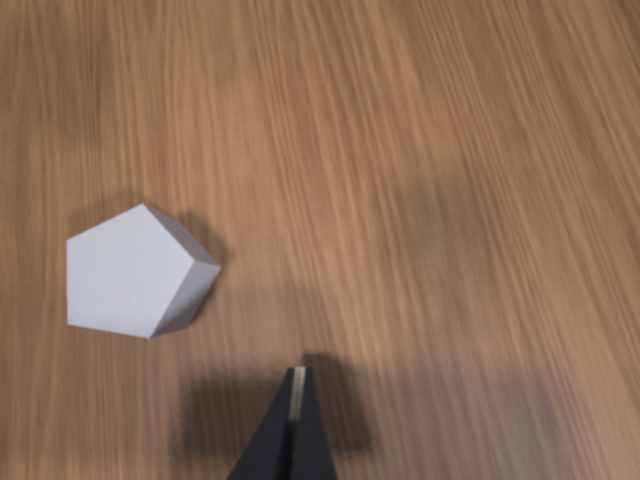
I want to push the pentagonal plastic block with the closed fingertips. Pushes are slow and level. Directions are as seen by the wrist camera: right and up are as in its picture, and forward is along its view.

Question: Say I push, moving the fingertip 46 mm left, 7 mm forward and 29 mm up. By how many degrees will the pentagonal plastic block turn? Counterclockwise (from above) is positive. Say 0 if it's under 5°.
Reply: 0

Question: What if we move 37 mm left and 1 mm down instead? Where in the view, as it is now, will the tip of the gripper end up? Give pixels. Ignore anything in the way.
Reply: [193, 385]
